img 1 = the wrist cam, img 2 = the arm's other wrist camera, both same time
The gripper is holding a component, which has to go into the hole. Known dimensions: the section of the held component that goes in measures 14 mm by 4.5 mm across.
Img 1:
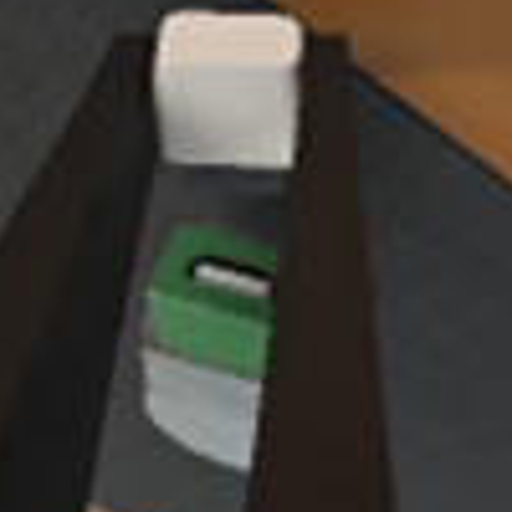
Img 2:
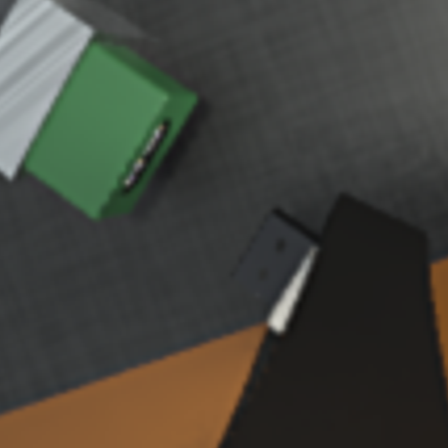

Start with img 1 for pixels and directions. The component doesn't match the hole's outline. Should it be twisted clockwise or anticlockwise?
clockwise
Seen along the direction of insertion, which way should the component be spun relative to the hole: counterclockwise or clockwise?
It should be spun clockwise.
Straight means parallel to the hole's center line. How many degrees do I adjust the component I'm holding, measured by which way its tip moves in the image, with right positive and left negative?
3°
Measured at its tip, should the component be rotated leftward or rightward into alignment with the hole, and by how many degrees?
Rightward, 3°
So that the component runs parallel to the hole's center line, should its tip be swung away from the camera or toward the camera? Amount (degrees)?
Away, 3°
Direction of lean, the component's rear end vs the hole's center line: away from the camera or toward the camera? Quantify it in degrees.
Away, 3°
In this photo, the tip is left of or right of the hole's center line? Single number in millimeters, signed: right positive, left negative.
+2.0
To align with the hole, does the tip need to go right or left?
Left
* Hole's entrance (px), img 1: (232, 275)
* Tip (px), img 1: (234, 181)
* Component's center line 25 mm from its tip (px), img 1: (230, 50)
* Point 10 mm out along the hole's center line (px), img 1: (227, 237)
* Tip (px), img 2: (255, 239)
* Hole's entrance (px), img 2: (147, 157)
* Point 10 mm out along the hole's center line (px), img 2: (196, 192)
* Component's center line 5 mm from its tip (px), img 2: (280, 257)
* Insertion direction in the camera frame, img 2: [-0.83, -0.56, 0.02]
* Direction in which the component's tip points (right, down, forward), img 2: [-0.82, -0.57, -0.05]
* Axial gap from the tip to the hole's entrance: 21.8 mm
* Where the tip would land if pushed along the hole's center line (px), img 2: (148, 164)
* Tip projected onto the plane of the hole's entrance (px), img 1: (244, 268)
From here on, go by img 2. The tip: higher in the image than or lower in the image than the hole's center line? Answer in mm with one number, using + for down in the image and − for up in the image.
+0.8
